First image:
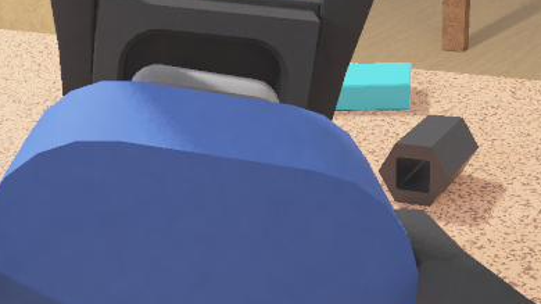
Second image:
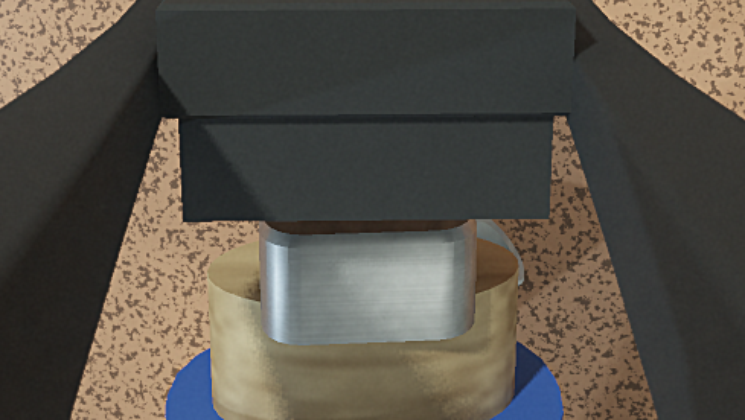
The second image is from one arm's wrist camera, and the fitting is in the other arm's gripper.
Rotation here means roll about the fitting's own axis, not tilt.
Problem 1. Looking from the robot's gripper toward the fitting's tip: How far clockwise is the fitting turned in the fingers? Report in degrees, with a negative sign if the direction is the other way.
8

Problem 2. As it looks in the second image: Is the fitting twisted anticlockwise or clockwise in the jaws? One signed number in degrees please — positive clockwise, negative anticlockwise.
-8

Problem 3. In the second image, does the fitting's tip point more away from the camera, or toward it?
Toward

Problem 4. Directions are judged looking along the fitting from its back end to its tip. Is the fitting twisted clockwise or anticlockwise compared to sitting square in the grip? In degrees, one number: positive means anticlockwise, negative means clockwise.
-8
